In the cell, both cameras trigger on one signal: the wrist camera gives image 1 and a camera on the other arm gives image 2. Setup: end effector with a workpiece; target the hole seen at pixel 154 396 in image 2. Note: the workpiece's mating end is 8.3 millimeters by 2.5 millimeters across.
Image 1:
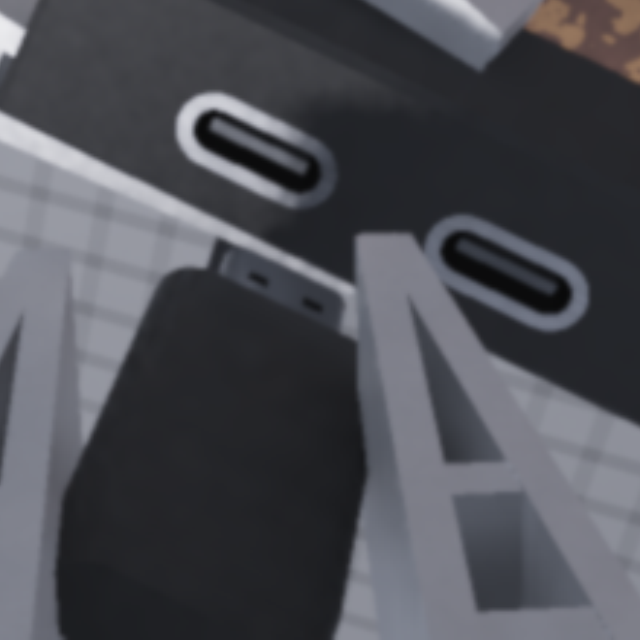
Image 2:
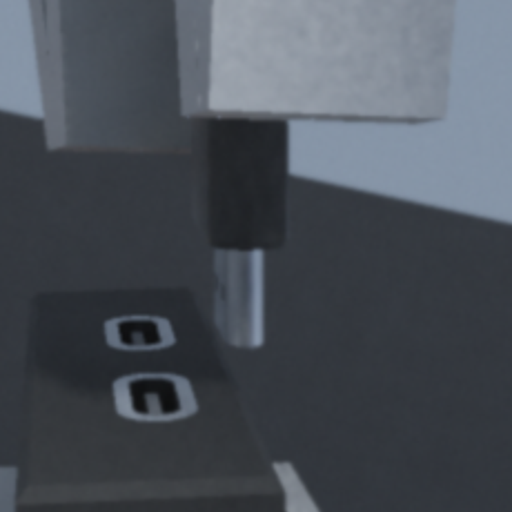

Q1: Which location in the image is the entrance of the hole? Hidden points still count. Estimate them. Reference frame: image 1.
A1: (256, 151)
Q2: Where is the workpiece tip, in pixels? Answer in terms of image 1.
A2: (285, 283)
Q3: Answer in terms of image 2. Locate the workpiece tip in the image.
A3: (238, 334)
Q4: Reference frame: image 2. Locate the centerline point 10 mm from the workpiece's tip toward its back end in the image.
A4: (237, 188)
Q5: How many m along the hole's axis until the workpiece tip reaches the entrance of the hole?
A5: 0.0026 m
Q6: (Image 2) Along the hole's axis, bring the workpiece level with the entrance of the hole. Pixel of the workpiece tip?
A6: (239, 371)
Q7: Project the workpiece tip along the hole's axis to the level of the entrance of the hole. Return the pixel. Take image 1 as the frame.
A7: (290, 265)
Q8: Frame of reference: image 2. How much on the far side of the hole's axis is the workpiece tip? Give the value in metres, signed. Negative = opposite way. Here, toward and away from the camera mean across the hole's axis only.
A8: +0.0057
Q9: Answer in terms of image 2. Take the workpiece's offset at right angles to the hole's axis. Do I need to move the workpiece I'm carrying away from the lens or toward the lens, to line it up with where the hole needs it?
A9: I need to move it toward the lens.
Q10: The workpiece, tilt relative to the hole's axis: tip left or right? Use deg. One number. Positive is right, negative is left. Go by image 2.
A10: -1
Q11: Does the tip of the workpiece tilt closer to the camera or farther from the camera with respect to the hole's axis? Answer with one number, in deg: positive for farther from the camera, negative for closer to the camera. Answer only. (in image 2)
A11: 0
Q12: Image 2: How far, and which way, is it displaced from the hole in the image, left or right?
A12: 5.7 mm right
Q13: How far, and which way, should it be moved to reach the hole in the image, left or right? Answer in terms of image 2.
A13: 5.7 mm left
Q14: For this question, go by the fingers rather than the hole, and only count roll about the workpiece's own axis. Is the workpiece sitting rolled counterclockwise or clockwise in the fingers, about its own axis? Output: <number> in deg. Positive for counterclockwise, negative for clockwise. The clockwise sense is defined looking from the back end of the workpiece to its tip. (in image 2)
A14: -25
